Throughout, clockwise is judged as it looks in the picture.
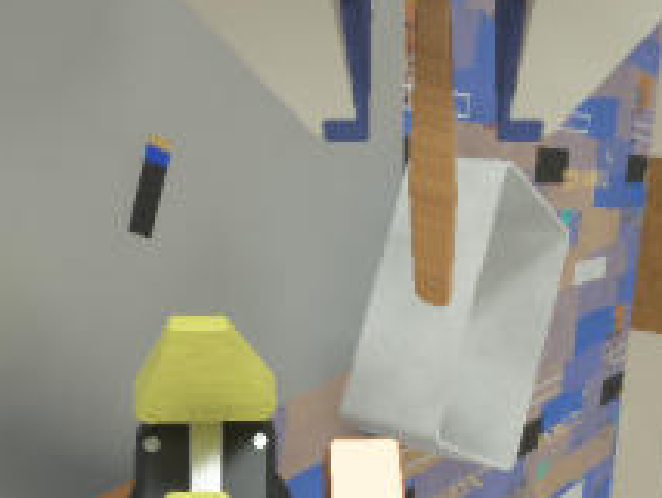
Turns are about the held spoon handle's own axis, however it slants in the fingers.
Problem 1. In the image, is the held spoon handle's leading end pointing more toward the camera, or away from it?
Away
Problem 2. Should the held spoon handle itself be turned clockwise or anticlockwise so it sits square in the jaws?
Anticlockwise
